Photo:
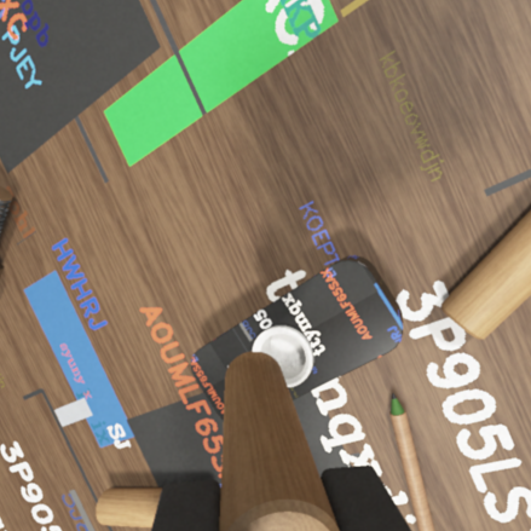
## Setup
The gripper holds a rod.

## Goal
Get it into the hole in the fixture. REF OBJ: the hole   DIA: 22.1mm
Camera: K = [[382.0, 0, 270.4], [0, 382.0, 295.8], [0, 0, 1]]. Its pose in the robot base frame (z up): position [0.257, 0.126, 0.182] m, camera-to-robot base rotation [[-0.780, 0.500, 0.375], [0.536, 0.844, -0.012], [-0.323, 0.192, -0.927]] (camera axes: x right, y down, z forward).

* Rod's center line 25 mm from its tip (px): (258, 408)
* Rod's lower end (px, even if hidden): (254, 377)
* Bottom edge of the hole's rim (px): (281, 380)
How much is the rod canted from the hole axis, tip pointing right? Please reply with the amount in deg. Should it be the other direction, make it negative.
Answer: -24.7
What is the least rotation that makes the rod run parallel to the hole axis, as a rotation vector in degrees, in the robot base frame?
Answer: [13, 21, 0]
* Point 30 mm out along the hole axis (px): (257, 384)
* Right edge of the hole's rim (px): (304, 360)
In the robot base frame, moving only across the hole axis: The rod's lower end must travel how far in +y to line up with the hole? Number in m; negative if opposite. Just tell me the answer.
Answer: 0.0037
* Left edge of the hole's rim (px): (258, 355)
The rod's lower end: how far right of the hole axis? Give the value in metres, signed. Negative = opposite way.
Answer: -0.0003
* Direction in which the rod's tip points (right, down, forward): [-0.10, -0.17, 0.98]
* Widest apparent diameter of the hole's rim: 49 px
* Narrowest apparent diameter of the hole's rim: 43 px
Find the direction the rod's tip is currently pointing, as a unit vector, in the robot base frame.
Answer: [0.36, -0.21, -0.91]
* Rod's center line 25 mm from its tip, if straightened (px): (224, 408)
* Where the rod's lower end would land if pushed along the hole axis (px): (280, 349)
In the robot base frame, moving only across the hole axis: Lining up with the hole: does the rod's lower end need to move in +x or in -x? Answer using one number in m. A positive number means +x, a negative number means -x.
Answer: 0.0021
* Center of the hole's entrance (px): (281, 358)
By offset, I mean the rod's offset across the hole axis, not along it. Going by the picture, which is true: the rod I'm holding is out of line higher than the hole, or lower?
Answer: higher
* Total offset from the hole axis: 0.0042 m
